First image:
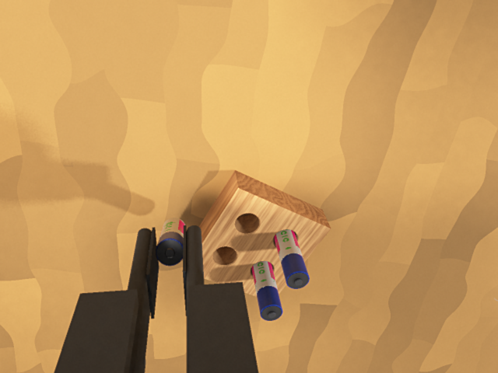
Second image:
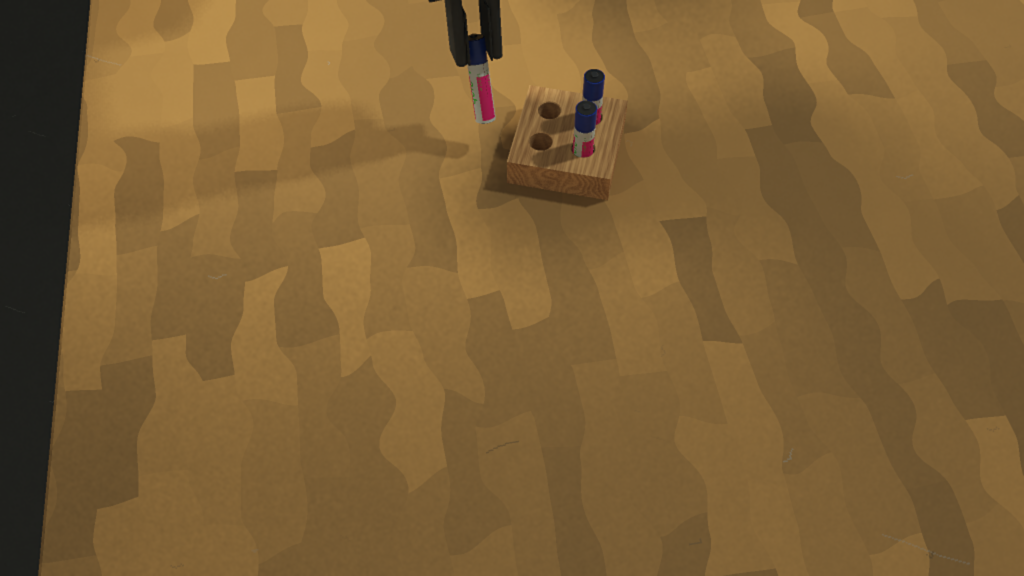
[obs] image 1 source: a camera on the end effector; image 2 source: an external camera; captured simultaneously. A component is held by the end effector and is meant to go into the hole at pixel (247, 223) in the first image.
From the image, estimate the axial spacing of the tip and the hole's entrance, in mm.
2.2

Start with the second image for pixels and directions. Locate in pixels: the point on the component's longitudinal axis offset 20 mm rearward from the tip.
(480, 83)

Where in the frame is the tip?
(485, 120)

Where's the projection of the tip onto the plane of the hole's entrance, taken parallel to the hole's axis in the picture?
(485, 122)

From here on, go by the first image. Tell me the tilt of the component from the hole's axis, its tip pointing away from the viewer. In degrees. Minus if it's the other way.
25

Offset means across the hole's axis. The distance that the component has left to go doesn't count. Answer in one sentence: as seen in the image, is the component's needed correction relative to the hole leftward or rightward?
Its needed correction is rightward.

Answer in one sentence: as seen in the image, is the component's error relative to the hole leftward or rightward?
Its error is leftward.

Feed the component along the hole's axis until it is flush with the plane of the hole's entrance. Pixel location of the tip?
(174, 225)

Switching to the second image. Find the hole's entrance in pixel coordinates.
(549, 110)

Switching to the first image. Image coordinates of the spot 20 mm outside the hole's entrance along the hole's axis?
(252, 250)

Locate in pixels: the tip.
(174, 228)

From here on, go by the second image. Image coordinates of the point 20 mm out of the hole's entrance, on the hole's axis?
(550, 82)

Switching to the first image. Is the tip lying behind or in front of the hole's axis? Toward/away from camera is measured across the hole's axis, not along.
In front

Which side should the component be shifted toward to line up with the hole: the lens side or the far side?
the far side

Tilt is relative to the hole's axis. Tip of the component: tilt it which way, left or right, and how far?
2° to the right

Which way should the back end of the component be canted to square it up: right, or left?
It should be canted left.

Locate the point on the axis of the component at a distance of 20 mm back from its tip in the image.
(172, 238)
